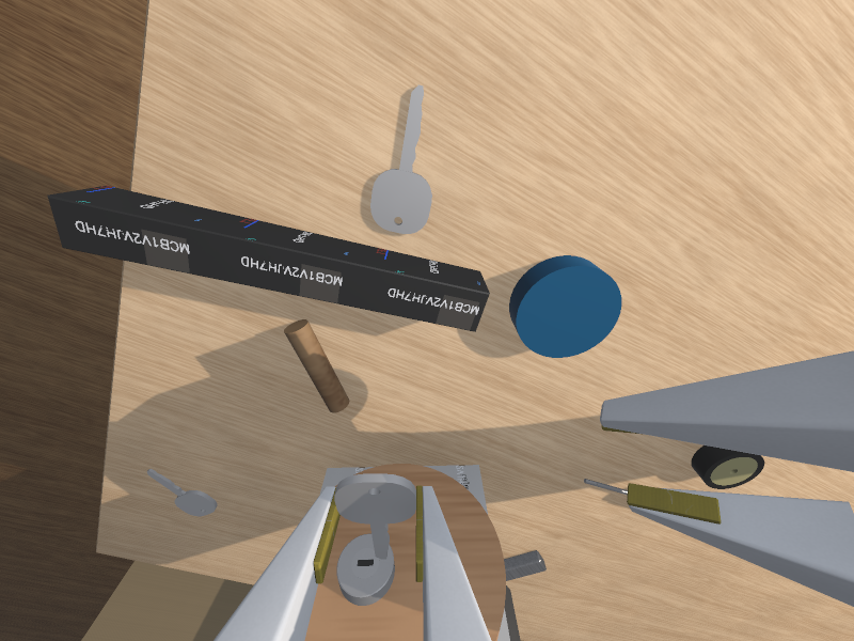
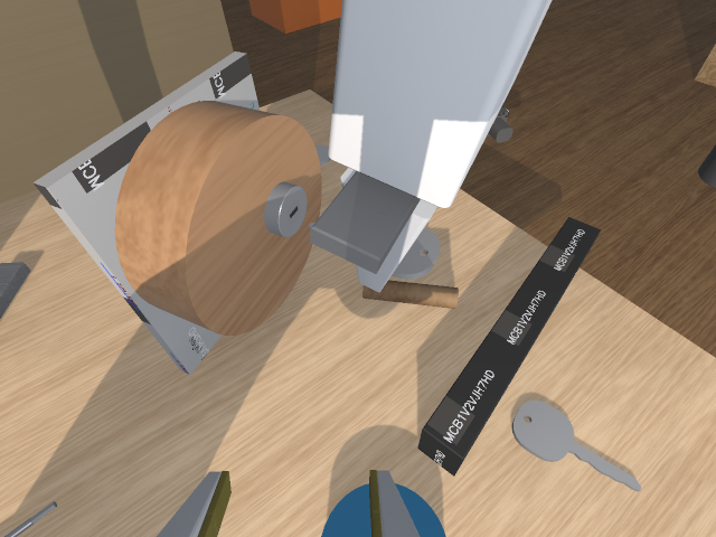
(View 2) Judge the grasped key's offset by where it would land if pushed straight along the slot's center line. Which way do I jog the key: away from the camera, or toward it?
away
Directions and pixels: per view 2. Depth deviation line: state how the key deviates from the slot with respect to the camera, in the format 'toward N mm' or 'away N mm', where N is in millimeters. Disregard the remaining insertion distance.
toward 10.6 mm
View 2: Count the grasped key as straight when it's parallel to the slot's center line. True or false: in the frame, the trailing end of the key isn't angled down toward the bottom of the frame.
True
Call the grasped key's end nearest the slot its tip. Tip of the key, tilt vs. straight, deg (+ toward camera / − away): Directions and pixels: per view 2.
-5°
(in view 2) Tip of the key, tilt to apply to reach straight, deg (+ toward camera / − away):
5°
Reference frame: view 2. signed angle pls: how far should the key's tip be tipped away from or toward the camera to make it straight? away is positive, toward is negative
-5°
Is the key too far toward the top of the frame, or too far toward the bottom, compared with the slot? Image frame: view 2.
Too far toward the bottom
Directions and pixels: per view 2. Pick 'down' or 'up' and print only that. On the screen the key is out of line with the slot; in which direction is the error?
down
